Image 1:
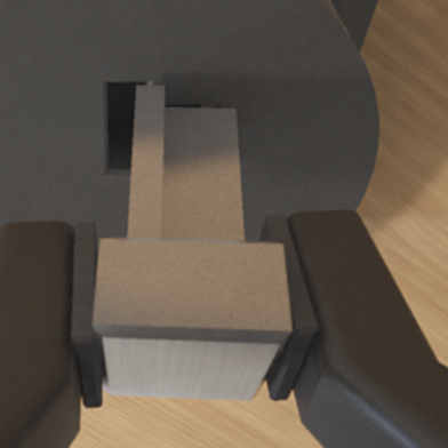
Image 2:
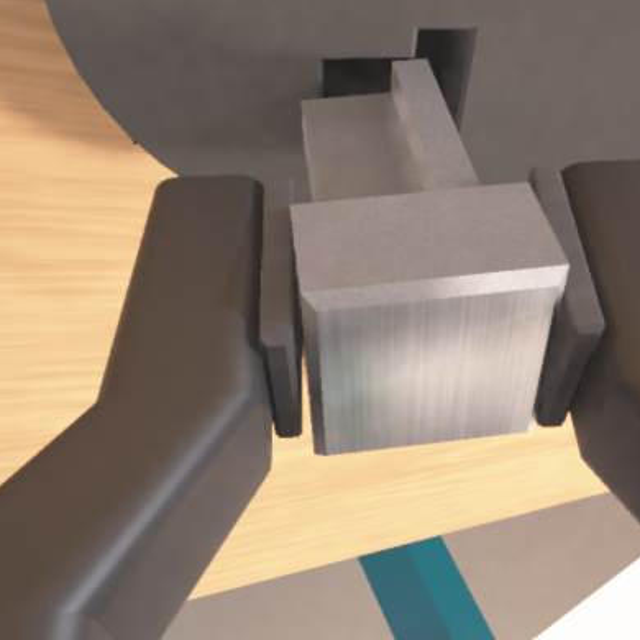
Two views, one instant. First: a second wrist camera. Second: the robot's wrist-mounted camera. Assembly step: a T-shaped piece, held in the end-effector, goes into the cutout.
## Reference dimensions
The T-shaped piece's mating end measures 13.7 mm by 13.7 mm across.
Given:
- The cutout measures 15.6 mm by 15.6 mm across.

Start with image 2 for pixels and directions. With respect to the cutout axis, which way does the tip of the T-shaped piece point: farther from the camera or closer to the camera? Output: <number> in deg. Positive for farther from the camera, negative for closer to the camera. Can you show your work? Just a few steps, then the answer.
If it were straight, the T-shaped piece would be seen about 41° from end-on
It's seen about 33° from end-on
Its tail end leans 41 - 33 = 8° closer to the camera, so its tip points farther from the camera
So: +8

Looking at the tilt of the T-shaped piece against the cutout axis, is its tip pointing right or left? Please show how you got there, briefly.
Tip at (363, 119)
30 mm back along its center line: (414, 309)
If it were straight, that would be at (382, 346)
The difference has a component of 35.6 px right
At about 11.67 px/mm, that's 35.6 / 11.67 = 3.1 mm
Its tail end leans asin(3.1 / 30) = 6° that way, so its tip points left
So: Left

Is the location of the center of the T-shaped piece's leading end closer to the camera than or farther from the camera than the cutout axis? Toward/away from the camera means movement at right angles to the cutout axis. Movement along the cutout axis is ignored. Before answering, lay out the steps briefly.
Image 2: tip at (363, 119), cutout at (392, 91)
Image 1: tip at (184, 124), cutout at (160, 130)
Let g be the gap along the axis, d the offset away from image 2's camera, and s the offset to the right in image 2
s ≈ -3.5 mm
In image 2 it looks 2.6 mm out along the axis: 0.64 g + 0.77 d + 0.02 s = 2.6
In image 1 it looks -0.4 mm out along the axis: 0.6 g - 0.8 d - 0.02 s = -0.4
Solving: g = 1.8 mm, d = 2.0 mm
So: Farther

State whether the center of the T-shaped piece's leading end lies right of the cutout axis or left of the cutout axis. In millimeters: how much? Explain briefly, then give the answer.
Tip at (363, 119), cutout at (392, 91)
Gap along the axis ≈ 1.8 mm
Pushed straight in, it lands at (362, 108)
Its miss has a component of 31.2 px left
Scale that way ≈ 8.95 px/mm
Offset = 31.2 / 8.95 = 3.5 mm
So: Left, 3.5 mm

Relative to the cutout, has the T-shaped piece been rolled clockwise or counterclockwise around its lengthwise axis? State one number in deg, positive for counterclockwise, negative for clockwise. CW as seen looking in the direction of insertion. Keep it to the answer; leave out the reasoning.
+2

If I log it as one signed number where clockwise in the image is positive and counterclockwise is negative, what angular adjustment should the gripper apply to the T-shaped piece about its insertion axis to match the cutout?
2°
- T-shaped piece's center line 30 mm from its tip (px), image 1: (184, 312)
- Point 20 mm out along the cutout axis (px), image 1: (171, 227)
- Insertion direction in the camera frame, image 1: [-0.04, -0.77, 0.64]
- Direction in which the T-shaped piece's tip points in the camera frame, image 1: [0.05, -0.86, 0.51]
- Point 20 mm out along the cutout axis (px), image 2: (408, 226)
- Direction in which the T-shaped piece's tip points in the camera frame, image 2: [-0.12, -0.65, 0.75]
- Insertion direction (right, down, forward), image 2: [-0.04, -0.77, 0.64]
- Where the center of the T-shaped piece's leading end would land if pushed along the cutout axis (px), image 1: (183, 116)

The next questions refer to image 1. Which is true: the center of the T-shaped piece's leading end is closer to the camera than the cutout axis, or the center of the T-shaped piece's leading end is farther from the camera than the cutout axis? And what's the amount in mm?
Closer, 1.8 mm
